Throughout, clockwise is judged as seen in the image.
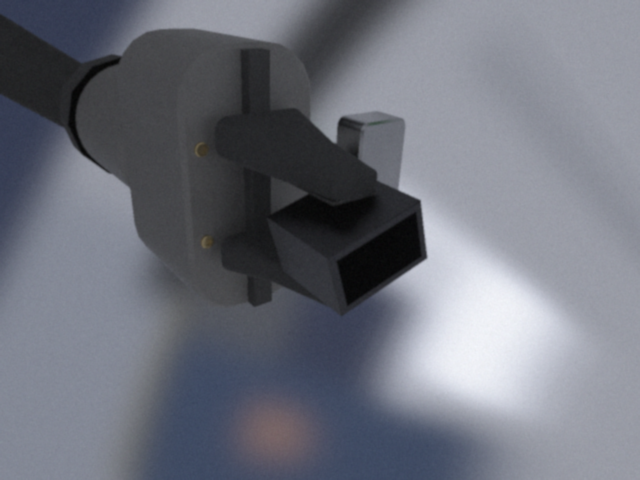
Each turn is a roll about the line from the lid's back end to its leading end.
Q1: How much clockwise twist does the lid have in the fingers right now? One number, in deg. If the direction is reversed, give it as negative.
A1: -17
